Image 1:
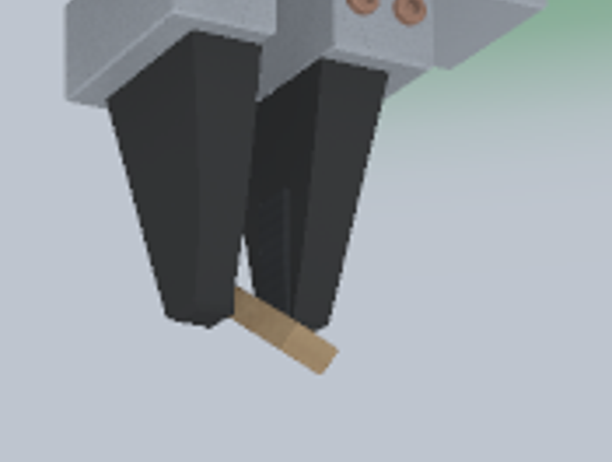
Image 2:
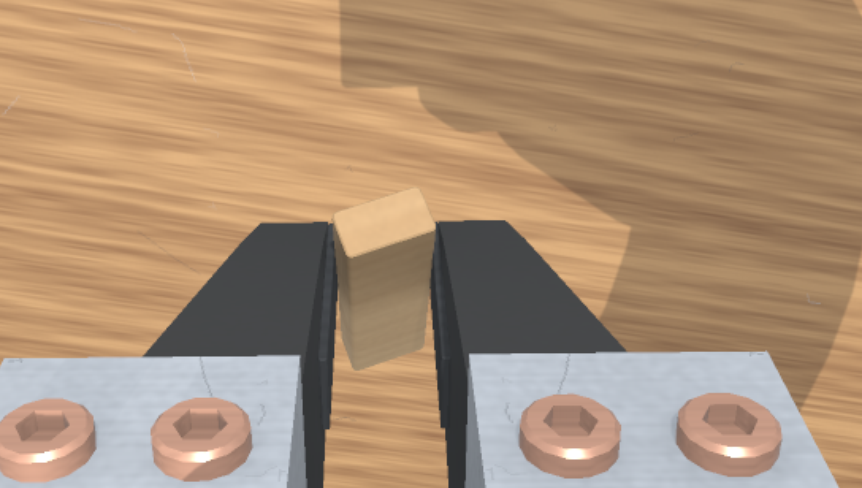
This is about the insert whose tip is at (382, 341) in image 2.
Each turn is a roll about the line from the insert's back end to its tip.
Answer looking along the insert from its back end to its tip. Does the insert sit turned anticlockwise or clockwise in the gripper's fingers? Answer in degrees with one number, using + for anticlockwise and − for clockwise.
19

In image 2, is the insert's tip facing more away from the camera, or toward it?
Away

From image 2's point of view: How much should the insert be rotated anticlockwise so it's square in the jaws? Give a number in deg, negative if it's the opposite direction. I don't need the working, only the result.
-19

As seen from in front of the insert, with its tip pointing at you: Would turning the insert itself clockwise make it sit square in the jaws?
No
